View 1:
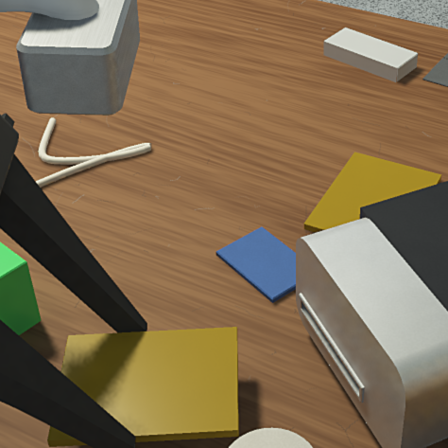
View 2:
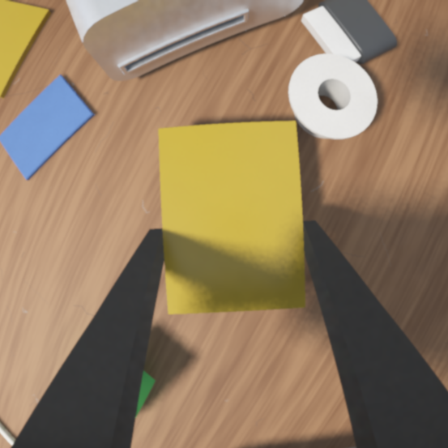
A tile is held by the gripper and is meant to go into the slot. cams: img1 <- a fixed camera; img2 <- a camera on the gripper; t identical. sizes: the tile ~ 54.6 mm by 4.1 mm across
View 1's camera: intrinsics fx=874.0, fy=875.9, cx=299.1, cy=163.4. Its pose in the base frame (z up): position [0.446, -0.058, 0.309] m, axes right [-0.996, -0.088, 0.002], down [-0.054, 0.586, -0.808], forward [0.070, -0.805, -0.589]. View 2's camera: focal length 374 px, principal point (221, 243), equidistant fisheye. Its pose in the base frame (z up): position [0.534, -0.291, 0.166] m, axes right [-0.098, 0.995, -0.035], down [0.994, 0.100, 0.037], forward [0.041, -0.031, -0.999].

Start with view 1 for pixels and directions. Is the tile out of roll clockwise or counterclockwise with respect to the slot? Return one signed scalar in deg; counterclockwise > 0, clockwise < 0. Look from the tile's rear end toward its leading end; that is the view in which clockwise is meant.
0
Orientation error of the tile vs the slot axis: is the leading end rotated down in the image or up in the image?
Down
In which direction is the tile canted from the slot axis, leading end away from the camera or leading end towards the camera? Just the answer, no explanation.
Towards
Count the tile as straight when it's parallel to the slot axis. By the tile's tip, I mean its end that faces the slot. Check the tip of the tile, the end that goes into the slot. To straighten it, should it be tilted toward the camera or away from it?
Away from it
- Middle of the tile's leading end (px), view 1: (237, 378)
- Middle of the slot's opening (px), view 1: (328, 345)
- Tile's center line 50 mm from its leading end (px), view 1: (117, 384)
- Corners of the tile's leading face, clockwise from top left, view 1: (237, 326), (237, 333), (238, 436), (238, 429)
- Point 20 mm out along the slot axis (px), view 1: (286, 360)
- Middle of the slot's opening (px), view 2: (185, 41)
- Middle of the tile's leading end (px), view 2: (227, 124)
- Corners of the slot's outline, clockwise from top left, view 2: (124, 66), (244, 14), (244, 21), (127, 71)
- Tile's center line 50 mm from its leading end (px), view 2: (233, 249)
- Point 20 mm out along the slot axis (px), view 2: (204, 78)
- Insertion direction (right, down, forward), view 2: [-0.42, -0.91, -0.02]
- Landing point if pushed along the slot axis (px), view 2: (184, 41)
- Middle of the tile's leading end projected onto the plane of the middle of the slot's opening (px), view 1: (328, 345)
